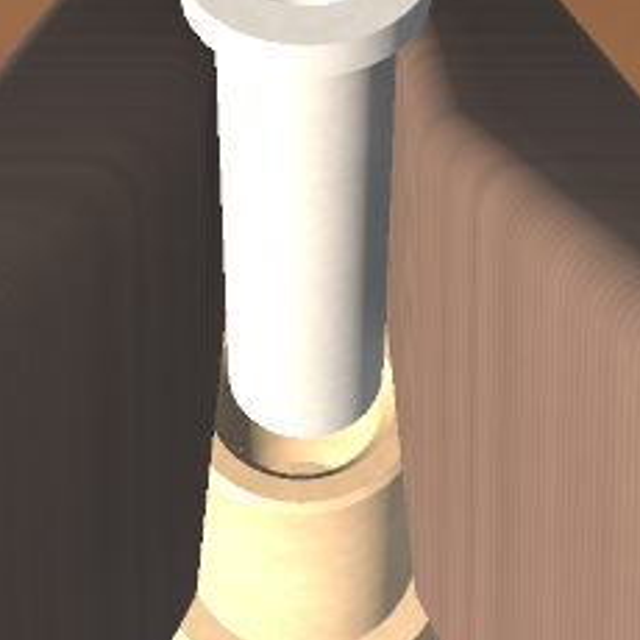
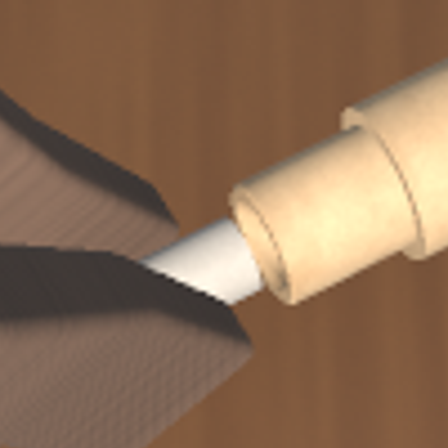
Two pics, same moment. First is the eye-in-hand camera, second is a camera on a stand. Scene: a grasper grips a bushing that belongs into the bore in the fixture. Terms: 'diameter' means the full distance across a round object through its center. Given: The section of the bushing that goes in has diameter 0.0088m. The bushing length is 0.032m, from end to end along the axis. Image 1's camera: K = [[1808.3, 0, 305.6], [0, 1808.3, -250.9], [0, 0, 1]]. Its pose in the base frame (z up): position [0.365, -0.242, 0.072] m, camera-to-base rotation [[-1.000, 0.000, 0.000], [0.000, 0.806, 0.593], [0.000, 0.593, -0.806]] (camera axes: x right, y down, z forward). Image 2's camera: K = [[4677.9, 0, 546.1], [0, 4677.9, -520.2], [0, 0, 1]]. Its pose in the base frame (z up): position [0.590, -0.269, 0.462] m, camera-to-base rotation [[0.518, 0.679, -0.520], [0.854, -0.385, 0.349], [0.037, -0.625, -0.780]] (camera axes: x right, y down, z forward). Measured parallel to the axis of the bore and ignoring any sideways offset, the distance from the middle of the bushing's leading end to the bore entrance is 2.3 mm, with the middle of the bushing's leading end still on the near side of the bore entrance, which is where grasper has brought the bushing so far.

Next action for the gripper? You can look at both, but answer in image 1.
It's lined up and straight, so push it straight in.
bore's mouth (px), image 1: (301, 392)
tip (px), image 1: (305, 368)
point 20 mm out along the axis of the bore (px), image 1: (300, 158)
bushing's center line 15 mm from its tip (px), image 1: (306, 192)
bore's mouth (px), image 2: (261, 246)
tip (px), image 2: (241, 253)
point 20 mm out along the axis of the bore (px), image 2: (98, 328)
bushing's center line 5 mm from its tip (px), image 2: (201, 274)
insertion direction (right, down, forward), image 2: [0.85, -0.39, 0.35]
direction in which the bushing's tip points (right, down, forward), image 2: [0.85, -0.39, 0.34]
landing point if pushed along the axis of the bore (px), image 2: (260, 244)
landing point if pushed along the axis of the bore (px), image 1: (305, 392)
